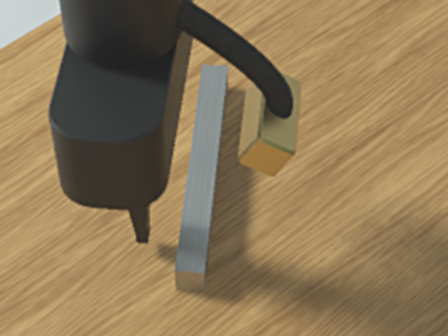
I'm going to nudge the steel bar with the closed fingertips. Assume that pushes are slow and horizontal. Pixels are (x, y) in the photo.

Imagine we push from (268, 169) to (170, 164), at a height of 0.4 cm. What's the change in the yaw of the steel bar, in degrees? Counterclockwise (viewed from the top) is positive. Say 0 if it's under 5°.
21
